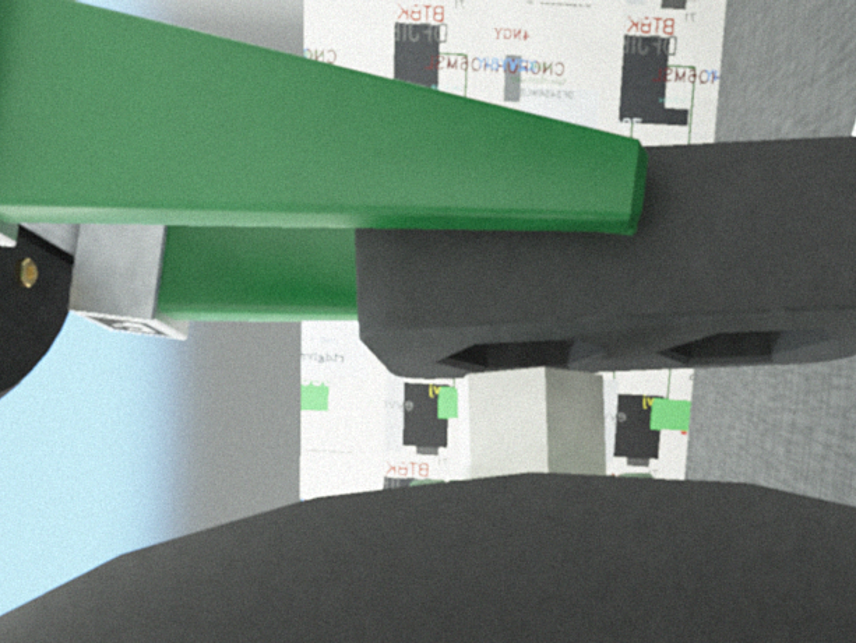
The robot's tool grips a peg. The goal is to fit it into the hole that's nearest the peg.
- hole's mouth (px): (527, 358)
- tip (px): (528, 381)
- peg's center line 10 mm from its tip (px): (530, 442)
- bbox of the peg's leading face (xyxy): [459, 368, 600, 392]
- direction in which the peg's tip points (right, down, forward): [-0.03, -1.00, 0.03]
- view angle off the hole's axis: 79°
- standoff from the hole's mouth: 5 mm
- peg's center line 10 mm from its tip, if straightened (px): (531, 442)
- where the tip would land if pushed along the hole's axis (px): (527, 353)

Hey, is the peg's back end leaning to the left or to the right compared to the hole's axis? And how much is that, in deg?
left, 1°

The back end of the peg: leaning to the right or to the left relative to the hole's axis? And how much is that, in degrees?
left, 1°

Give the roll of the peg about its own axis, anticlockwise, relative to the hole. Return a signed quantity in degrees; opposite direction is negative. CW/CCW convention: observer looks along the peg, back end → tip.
19

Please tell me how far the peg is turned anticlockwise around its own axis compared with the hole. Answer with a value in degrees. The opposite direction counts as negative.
19

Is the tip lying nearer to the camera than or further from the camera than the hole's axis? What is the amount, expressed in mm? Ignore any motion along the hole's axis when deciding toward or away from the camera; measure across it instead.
nearer, 4 mm

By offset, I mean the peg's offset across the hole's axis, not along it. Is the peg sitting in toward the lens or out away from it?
in
